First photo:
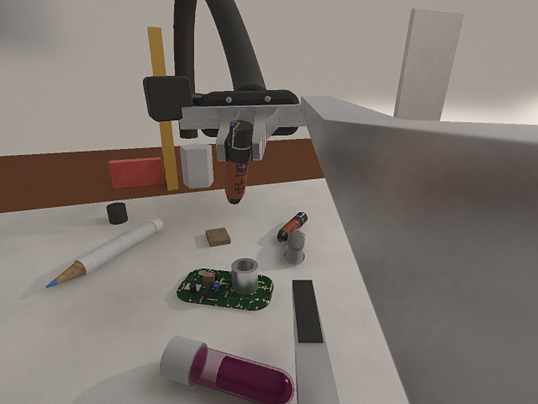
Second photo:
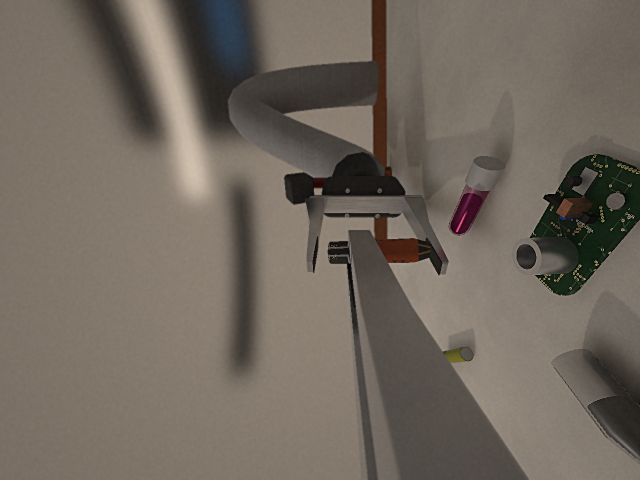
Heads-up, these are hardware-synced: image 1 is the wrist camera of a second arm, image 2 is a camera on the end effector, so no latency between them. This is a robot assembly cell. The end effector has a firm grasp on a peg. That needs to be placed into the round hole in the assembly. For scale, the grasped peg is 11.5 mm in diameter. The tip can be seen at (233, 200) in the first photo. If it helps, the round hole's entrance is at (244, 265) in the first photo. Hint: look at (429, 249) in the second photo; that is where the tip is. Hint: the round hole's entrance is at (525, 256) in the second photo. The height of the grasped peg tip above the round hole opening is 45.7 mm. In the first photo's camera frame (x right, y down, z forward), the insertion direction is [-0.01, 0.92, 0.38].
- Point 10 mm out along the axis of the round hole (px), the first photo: (244, 252)
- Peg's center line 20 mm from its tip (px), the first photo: (236, 171)
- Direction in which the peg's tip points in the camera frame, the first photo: [-0.15, 0.78, 0.61]
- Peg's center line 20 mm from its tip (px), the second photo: (385, 251)
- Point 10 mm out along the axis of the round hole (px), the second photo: (504, 257)
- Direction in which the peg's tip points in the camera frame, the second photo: [0.96, -0.04, -0.29]
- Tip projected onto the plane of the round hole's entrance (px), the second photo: (528, 245)
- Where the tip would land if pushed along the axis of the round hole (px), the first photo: (236, 266)

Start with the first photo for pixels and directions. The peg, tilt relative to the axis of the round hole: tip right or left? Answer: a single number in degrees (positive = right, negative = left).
-6

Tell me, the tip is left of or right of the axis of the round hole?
Left

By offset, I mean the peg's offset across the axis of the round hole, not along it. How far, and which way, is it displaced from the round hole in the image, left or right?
5.5 mm left

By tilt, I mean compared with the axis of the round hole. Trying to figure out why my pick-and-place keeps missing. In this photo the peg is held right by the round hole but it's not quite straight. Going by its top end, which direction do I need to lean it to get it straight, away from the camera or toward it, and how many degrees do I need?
Away from the camera, 16°

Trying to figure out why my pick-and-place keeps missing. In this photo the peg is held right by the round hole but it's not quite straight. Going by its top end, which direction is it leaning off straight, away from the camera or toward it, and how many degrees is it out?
Toward the camera, 16°

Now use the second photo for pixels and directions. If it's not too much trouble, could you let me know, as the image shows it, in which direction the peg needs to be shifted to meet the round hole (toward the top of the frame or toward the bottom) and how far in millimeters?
Toward the bottom of the frame, 5.0 mm

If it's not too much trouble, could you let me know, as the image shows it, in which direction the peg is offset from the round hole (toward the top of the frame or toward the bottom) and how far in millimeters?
Toward the top of the frame, 5.0 mm
